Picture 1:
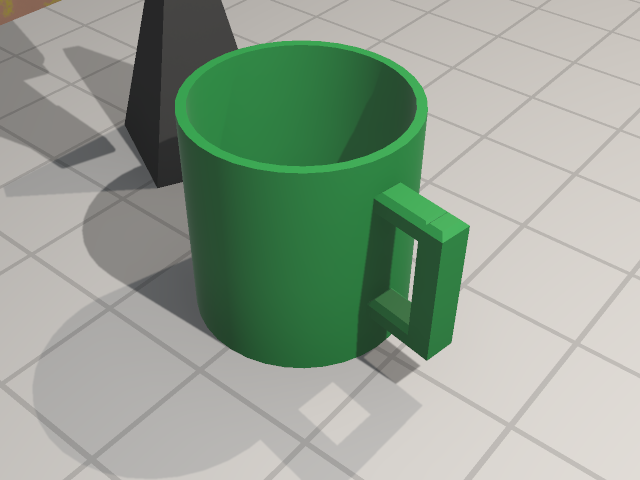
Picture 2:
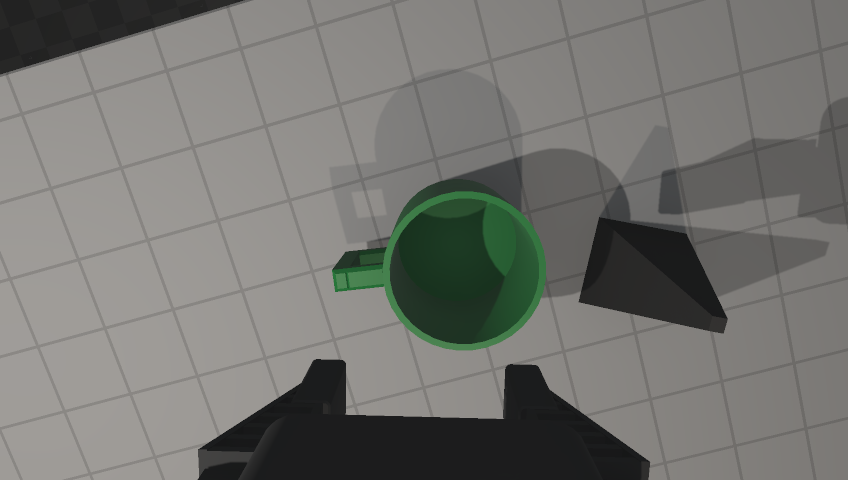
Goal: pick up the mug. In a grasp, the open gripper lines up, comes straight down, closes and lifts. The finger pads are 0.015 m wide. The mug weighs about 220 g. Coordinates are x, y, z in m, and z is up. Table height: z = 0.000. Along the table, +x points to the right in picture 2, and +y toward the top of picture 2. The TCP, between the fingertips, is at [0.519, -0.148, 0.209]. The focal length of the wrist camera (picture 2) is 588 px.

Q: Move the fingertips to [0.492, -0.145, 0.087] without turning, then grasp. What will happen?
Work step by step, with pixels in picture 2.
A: Open fingertips: [326, 277] and [419, 279]
Their height above the table: 0.087 m
Way in: clear.
Between the pads: nothing. They close 0.003 m short of it.
Answer: The fingers miss it, and close on air.

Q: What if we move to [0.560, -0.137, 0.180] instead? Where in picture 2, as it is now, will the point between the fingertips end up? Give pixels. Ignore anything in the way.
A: [547, 321]

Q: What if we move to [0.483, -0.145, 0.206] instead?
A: [301, 373]
